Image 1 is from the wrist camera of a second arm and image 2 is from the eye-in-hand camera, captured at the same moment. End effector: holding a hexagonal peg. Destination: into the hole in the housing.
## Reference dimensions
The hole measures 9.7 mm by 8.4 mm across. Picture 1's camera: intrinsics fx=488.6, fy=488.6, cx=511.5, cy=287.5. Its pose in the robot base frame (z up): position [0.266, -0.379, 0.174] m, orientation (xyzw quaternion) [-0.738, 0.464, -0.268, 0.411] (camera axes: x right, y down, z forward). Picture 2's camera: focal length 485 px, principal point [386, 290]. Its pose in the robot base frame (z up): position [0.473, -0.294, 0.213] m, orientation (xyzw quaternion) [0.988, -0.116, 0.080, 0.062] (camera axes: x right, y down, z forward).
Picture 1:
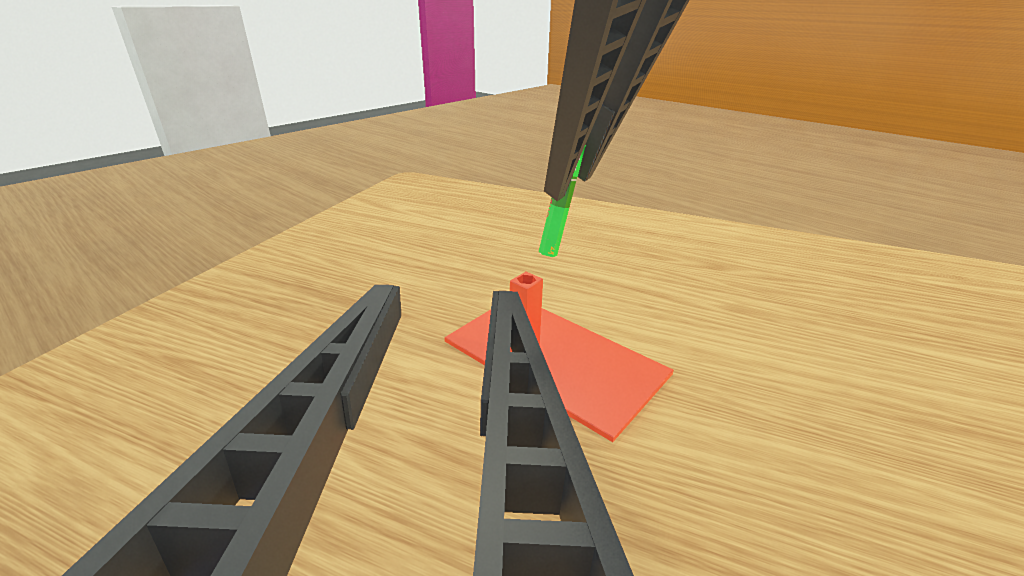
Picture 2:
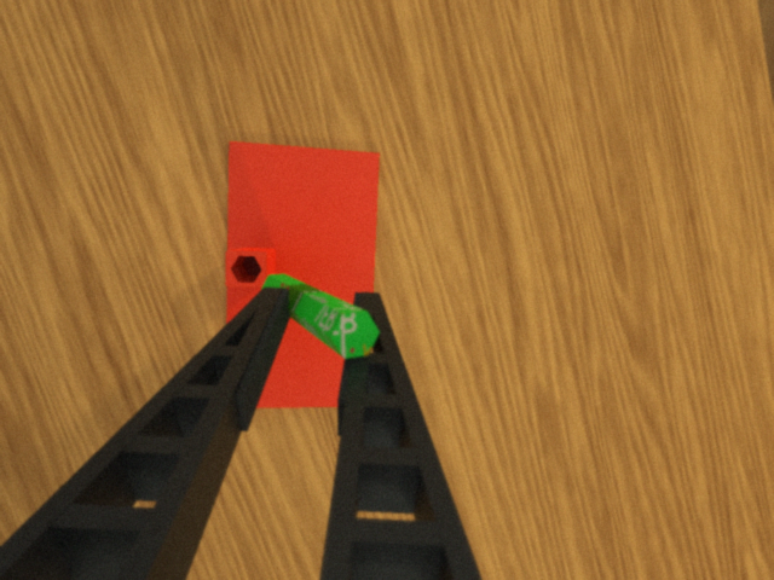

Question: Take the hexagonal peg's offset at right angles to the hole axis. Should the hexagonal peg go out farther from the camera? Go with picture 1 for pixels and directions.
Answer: No

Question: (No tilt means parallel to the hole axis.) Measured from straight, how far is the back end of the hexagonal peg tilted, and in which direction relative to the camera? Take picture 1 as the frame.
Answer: 11°, away from the camera

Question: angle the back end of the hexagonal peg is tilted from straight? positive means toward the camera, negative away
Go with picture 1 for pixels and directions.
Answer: -11°

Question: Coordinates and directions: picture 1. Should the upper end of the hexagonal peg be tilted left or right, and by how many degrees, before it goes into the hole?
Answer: Left, 11 degrees

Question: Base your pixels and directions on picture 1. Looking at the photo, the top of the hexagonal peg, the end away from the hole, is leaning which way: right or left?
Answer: right

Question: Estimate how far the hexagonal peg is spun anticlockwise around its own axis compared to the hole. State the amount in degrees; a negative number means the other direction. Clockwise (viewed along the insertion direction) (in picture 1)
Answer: +4
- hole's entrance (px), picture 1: [526, 279]
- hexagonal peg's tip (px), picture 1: [547, 253]
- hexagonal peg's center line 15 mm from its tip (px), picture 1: [555, 223]
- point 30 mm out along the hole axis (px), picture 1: [528, 221]
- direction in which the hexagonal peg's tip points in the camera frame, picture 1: [-0.21, 0.92, 0.34]
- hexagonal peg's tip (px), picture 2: [277, 287]
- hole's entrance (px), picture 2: [246, 269]
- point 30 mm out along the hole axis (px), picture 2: [233, 276]
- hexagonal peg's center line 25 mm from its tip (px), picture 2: [299, 301]
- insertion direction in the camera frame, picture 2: [-0.17, -0.10, 0.98]
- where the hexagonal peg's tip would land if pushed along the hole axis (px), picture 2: [278, 284]
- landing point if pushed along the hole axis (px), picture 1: [546, 274]
